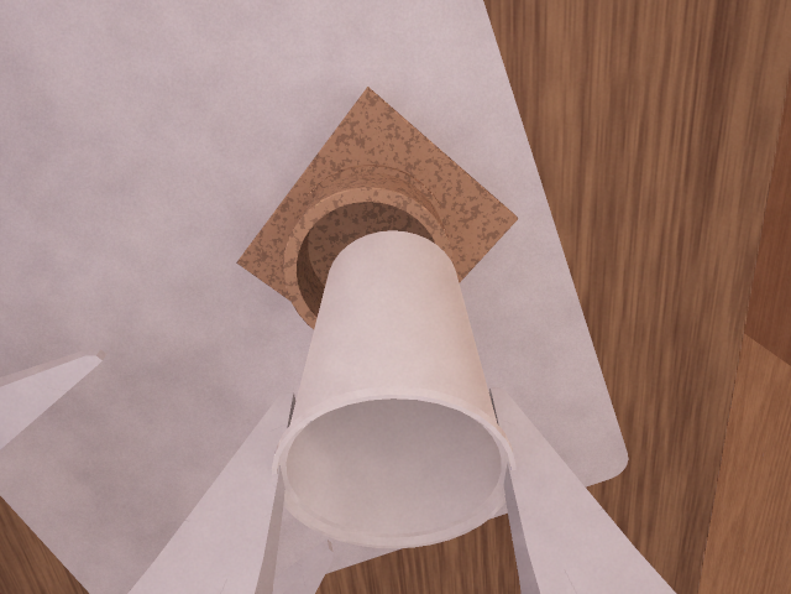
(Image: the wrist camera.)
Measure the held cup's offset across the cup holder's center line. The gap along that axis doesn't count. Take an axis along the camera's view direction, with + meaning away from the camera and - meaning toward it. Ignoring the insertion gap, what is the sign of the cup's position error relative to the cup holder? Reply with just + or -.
+
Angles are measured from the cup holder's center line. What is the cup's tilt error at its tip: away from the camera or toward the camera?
The tip is off by 13° toward the camera.
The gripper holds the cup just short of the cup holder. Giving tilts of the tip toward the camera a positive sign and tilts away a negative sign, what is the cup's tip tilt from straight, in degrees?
+13°
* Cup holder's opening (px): (369, 273)
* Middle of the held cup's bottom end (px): (392, 289)
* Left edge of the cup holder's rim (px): (296, 272)
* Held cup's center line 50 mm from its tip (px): (393, 413)
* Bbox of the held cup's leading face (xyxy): [327, 230, 457, 339]
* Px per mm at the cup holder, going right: 3.2
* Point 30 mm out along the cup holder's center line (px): (366, 312)
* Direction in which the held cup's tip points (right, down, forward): [-0.01, -0.58, 0.82]
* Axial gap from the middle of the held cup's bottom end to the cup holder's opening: 6 mm
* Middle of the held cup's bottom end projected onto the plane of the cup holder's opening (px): (392, 282)
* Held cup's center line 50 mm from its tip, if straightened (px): (395, 373)
